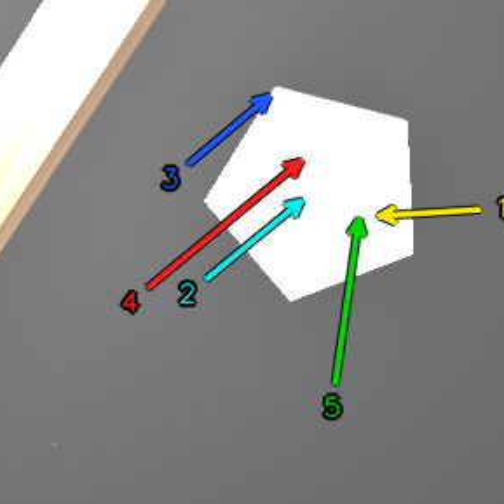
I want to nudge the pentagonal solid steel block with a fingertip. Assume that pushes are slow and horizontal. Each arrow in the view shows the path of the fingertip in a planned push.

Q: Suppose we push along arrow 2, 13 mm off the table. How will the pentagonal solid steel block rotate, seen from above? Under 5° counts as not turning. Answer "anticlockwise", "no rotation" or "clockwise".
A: no rotation
